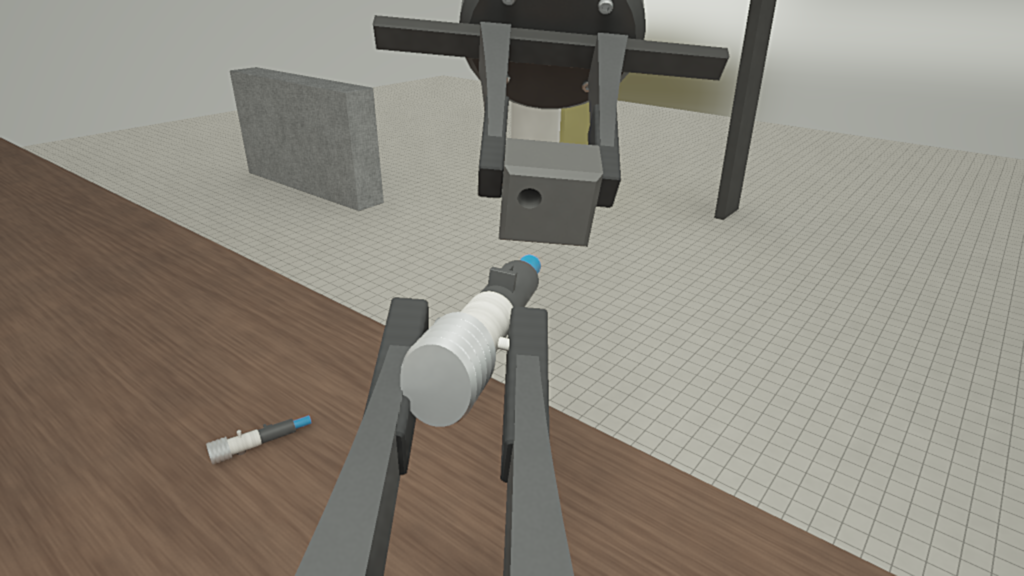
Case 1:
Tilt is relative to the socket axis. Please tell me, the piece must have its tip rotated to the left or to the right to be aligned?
To the left.
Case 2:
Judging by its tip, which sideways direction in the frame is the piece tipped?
Right
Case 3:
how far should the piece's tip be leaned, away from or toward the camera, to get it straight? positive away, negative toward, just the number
-22°
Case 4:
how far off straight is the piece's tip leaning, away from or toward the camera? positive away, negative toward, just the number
+22°
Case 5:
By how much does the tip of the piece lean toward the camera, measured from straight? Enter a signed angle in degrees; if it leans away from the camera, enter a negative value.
-22°
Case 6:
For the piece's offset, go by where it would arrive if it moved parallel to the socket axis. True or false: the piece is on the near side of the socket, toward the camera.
False
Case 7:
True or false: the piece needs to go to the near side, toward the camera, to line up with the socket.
True
